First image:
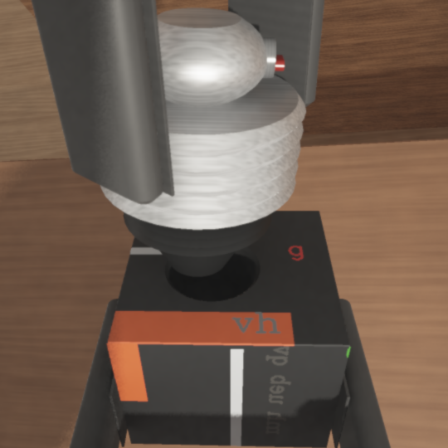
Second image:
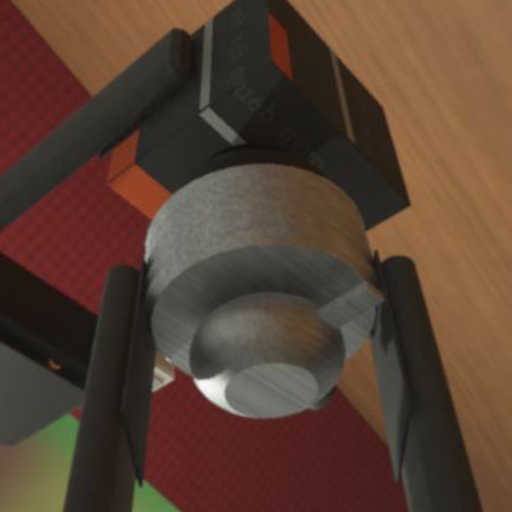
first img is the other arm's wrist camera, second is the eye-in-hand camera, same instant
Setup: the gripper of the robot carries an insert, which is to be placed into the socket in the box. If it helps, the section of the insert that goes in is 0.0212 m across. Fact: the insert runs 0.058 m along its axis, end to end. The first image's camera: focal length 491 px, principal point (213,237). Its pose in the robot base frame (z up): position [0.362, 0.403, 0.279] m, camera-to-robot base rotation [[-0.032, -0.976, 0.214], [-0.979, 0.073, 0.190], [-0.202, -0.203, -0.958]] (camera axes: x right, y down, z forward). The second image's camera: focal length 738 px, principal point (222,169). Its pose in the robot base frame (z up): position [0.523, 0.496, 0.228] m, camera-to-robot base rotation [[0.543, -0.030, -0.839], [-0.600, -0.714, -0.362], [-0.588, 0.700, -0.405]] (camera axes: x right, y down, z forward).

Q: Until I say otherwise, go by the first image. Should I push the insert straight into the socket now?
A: No. Swing the insert's tail end 3° left, pivoting on its tip. Move the insert 3.7 mm right and 3.3 mm to the near side. Then slide it straight in.
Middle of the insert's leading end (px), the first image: (197,257)
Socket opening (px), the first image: (212,267)
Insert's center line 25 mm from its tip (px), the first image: (198,173)
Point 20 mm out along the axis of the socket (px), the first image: (210,202)
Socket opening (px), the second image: (248,185)
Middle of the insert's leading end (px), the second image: (247,170)
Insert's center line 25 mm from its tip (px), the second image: (255,248)
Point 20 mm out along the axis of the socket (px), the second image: (250,245)
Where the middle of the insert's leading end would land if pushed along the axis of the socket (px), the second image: (247,168)
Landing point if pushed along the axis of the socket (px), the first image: (197,259)

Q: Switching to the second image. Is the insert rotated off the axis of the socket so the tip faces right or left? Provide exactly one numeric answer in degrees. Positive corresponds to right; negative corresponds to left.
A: -3

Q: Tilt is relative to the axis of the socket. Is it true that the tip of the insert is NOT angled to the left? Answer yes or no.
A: no
